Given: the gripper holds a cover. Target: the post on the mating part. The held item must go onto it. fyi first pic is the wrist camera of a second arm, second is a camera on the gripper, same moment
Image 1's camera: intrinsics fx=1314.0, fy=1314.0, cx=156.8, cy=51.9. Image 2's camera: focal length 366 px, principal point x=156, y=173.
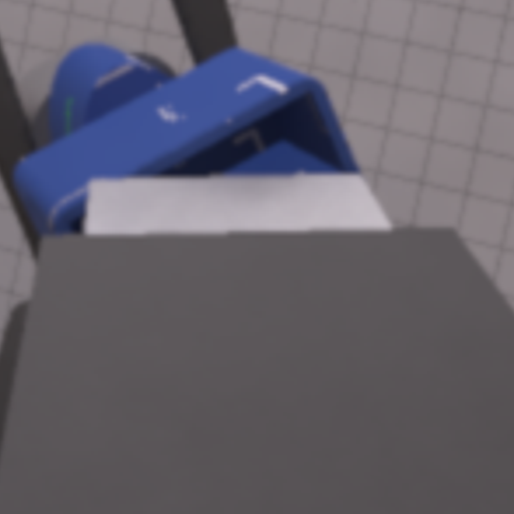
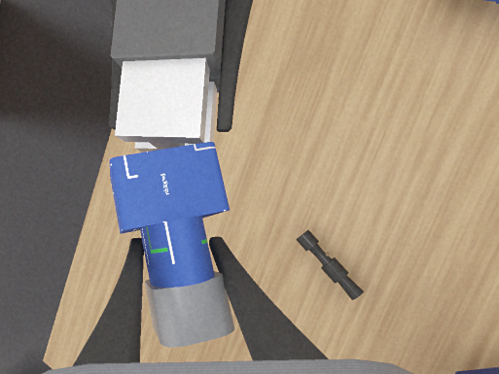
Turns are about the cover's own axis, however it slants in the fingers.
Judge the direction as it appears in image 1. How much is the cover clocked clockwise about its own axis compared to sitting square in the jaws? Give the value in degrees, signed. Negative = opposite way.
-5.9
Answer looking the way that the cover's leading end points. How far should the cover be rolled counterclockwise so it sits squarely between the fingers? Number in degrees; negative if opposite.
5.9
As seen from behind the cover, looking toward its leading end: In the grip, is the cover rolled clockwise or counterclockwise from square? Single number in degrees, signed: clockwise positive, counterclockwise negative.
5.9
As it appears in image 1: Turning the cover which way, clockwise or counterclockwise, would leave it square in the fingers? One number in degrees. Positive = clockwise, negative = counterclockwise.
5.9
